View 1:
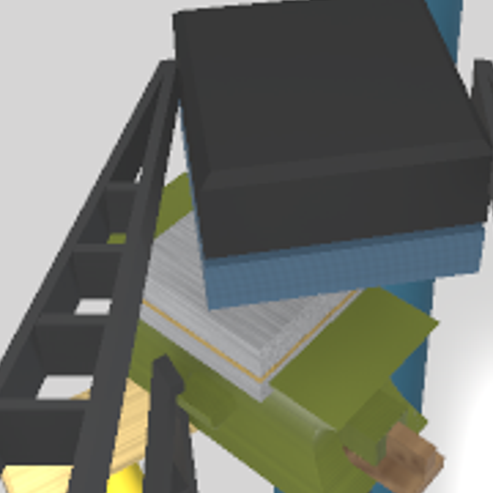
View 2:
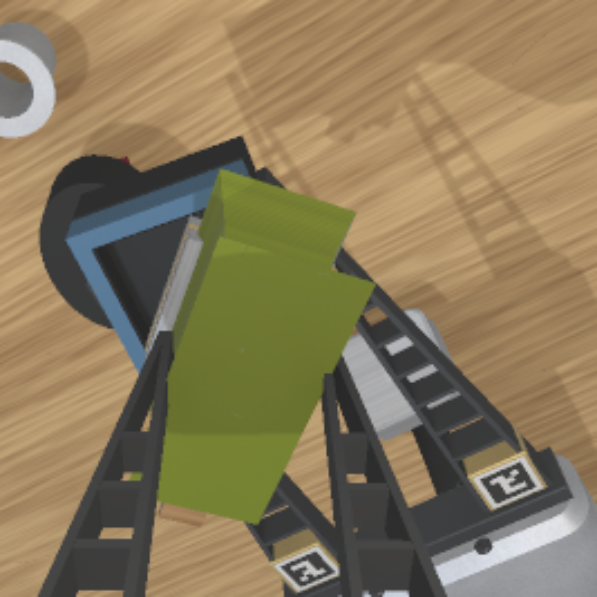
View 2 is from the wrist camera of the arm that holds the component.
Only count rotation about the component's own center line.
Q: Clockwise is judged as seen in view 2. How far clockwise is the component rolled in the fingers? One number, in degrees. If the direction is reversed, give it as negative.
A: 19
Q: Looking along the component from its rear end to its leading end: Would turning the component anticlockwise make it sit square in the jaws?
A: Yes
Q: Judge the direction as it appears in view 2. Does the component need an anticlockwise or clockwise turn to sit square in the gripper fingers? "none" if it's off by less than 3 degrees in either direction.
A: Anticlockwise
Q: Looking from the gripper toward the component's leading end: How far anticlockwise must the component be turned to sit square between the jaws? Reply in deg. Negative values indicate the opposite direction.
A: 19
